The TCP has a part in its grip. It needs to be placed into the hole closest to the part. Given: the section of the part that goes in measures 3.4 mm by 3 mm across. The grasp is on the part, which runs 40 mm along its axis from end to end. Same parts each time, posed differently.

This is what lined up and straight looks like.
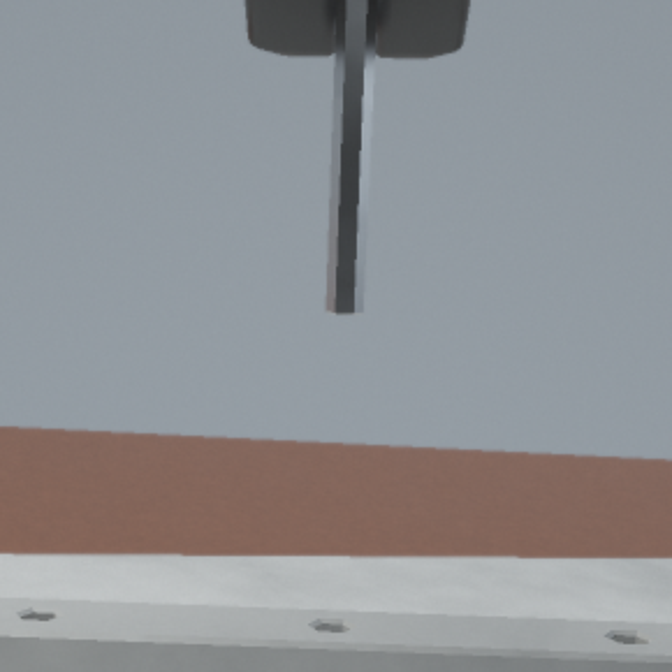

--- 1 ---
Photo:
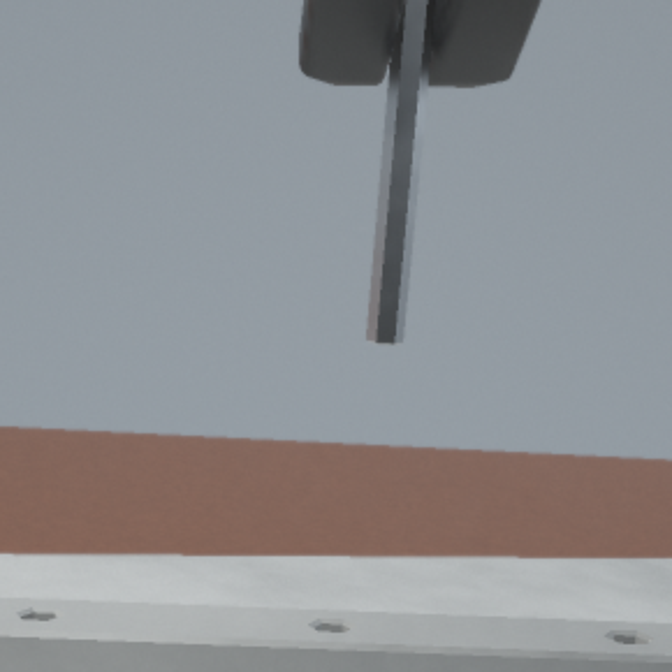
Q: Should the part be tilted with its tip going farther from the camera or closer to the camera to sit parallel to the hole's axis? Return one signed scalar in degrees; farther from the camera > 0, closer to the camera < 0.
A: -2.0
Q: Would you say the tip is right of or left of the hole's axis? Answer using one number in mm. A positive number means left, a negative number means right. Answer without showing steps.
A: -4
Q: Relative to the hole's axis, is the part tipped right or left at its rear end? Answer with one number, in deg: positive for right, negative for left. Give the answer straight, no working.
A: +2.4
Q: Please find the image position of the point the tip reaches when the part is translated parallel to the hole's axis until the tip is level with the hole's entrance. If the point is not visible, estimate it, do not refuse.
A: [370, 626]
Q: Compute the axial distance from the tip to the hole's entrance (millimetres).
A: 27

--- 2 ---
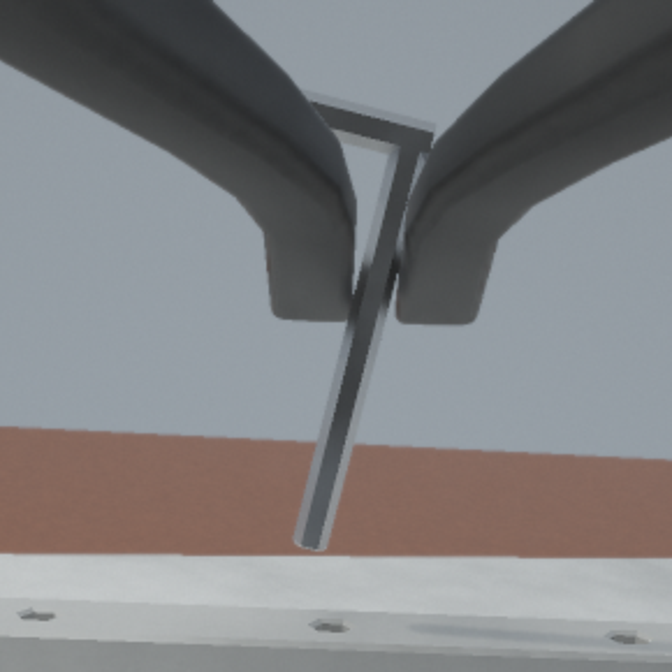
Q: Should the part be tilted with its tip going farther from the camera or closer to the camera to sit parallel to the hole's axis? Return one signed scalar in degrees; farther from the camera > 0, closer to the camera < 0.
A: +0.6
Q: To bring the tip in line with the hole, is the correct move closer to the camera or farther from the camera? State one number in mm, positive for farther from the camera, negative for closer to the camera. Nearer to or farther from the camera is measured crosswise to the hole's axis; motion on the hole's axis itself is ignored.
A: -2
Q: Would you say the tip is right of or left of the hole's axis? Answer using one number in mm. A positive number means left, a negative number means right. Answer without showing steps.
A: +3
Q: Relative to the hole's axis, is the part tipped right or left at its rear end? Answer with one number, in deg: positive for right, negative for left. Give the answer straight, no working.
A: +12.1
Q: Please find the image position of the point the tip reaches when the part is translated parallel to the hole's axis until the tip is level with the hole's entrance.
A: [306, 618]
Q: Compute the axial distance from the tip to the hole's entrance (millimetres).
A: 7

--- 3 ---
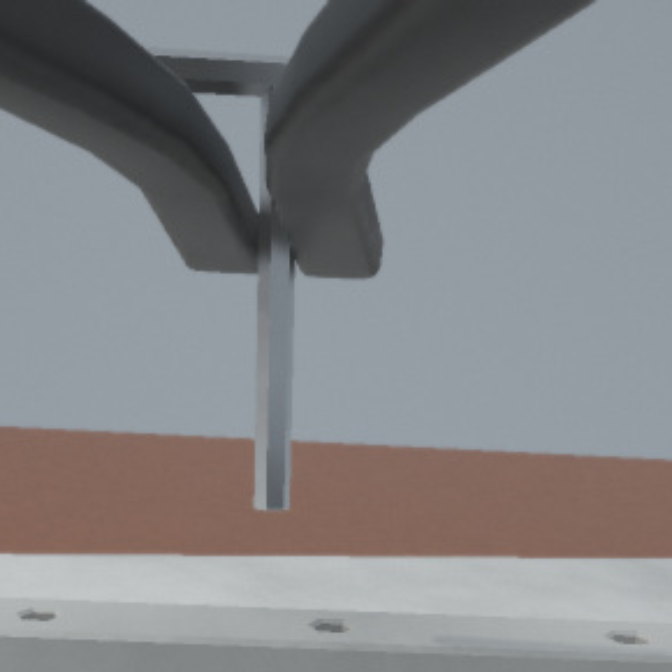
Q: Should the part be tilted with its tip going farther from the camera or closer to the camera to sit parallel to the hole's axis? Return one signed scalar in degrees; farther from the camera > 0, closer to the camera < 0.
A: +5.6
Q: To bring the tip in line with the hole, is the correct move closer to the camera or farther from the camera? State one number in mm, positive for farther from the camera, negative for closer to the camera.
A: +1
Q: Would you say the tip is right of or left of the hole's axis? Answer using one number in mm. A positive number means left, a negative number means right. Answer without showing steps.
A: +6
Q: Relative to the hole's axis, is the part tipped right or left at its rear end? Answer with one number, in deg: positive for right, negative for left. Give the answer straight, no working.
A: -0.4
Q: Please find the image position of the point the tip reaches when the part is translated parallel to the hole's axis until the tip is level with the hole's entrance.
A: [269, 625]
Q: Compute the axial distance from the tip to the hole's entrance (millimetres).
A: 12

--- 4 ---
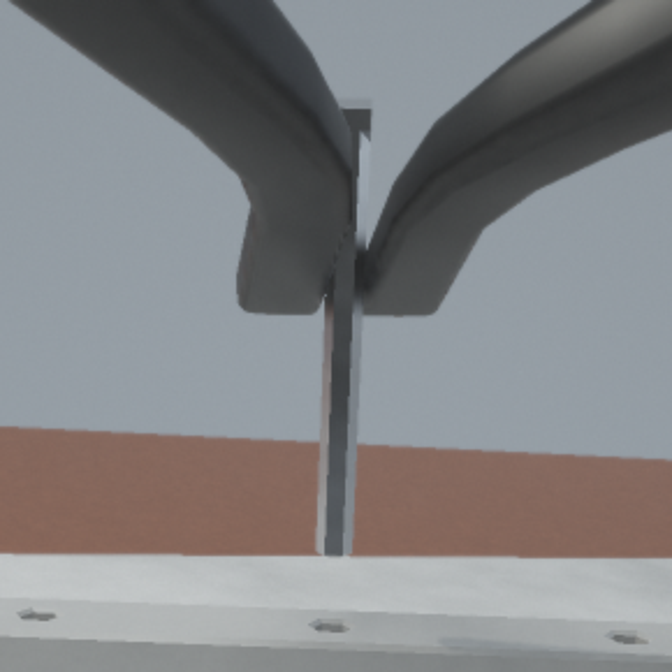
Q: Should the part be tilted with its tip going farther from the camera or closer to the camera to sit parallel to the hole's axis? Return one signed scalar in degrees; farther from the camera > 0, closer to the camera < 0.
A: 0.0
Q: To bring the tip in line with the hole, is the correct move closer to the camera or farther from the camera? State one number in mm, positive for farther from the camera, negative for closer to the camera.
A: +2
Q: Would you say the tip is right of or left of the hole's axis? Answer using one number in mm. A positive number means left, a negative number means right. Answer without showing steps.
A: 0
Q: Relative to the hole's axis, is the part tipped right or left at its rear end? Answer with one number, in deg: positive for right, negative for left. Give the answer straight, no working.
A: 0.0
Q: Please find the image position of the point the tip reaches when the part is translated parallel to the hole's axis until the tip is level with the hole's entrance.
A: [330, 631]
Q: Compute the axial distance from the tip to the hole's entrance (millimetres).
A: 8

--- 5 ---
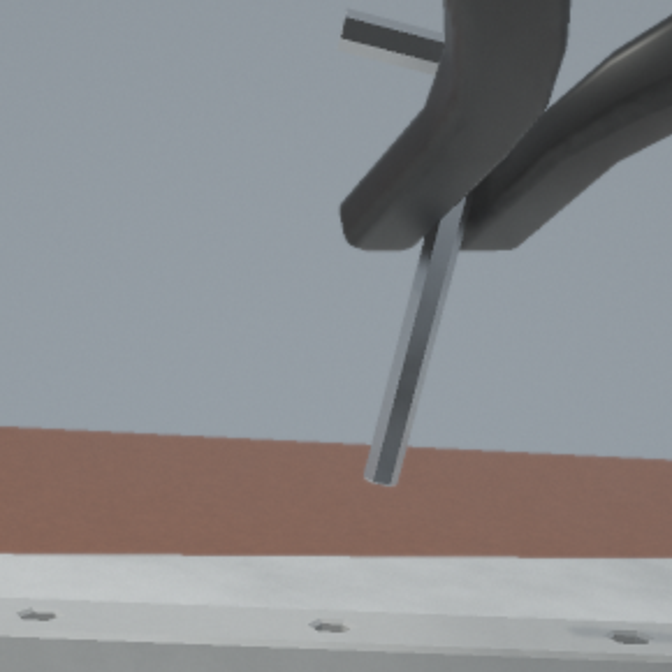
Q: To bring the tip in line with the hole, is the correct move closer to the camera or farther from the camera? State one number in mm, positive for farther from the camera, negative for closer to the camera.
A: -4
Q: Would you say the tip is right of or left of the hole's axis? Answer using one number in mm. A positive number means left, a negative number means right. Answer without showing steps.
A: -4
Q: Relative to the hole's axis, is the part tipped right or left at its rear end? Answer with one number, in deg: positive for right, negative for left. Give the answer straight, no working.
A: +11.6
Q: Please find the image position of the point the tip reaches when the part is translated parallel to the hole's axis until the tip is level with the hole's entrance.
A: [373, 613]
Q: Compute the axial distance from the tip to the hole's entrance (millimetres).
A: 13

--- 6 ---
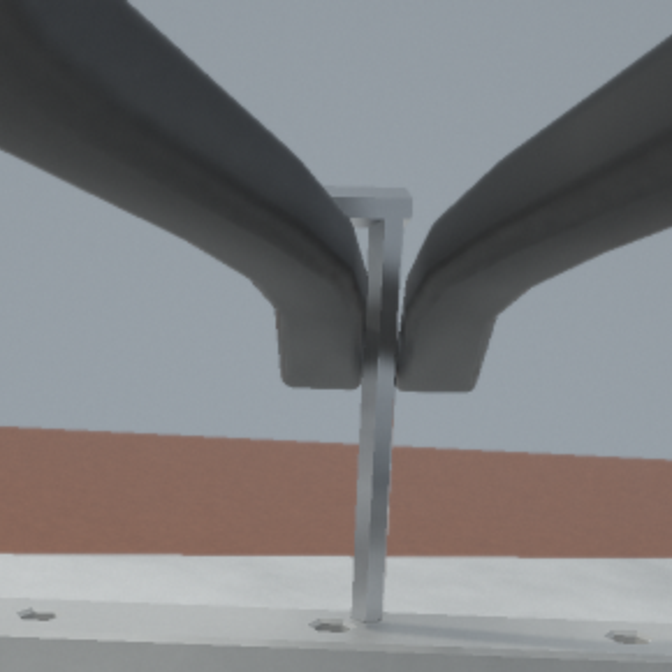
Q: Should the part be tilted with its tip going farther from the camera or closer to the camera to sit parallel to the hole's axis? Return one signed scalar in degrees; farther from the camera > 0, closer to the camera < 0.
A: 0.0
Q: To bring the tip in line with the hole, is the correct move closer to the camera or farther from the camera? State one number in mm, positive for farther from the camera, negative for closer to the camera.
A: 0
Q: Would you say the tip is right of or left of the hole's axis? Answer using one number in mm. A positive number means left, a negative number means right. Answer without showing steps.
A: -3
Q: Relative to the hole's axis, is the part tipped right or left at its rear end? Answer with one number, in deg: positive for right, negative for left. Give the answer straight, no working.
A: 0.0
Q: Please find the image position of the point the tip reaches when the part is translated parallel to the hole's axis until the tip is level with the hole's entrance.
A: [366, 626]
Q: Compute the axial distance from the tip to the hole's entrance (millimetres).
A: 1

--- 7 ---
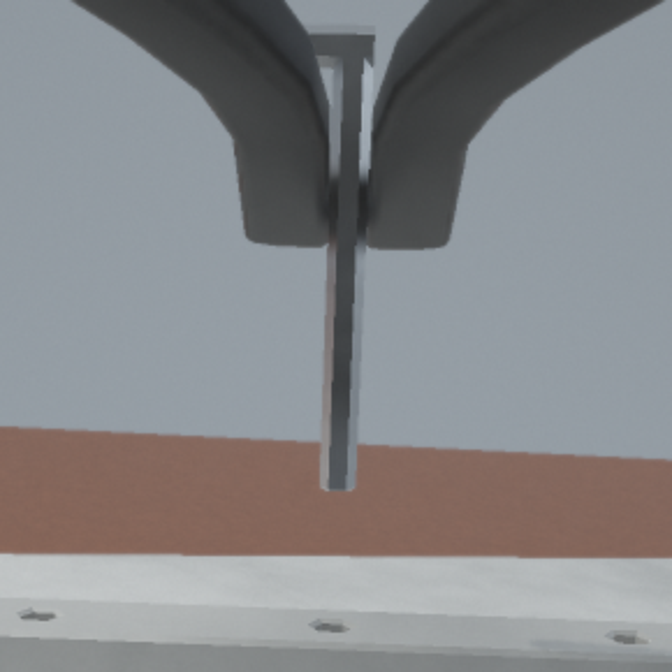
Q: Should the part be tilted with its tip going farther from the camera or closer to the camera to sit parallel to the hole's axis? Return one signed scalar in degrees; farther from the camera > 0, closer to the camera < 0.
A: -0.1
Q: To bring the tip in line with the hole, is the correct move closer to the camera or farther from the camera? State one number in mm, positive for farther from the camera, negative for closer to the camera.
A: 0
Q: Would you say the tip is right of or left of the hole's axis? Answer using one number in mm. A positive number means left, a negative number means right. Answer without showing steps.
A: 0
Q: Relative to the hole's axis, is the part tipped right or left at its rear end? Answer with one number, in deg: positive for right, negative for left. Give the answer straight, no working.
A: -0.1
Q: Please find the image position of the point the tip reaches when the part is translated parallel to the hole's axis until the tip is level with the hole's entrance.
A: [331, 625]
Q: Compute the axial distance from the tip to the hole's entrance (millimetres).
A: 14
